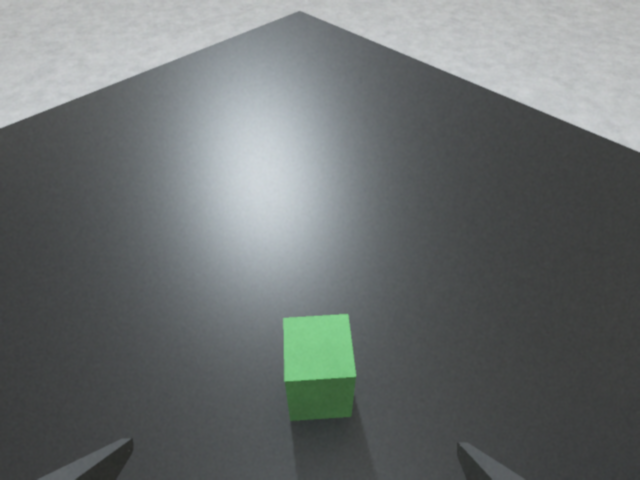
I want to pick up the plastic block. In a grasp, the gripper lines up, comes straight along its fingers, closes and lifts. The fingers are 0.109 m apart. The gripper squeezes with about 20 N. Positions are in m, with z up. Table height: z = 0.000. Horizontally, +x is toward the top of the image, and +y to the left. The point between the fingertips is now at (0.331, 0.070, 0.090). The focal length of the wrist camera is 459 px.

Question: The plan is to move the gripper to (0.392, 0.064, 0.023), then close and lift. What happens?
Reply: It's held firmly, and lifts cleanly.
